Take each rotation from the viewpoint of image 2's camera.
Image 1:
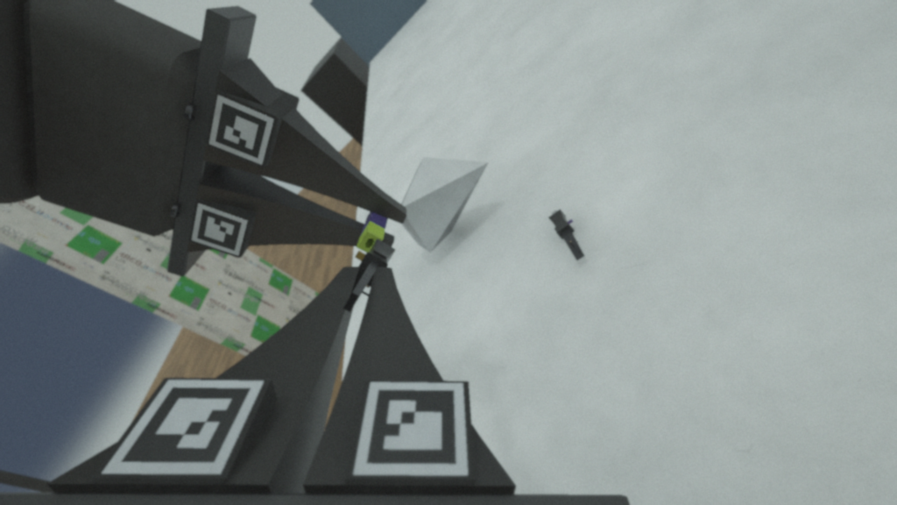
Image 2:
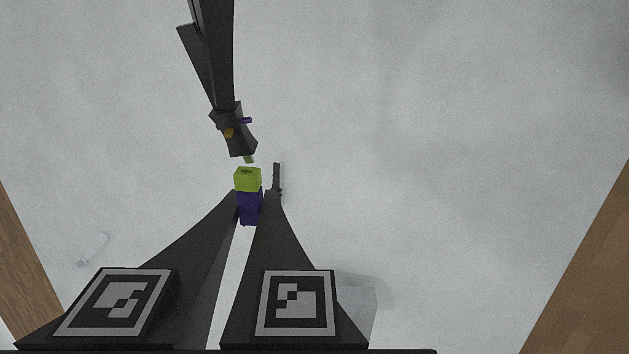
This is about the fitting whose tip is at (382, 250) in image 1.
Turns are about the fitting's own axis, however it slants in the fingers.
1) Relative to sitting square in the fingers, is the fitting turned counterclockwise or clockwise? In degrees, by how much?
clockwise, 31 deg
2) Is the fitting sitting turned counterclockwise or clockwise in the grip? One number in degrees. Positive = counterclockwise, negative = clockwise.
-31
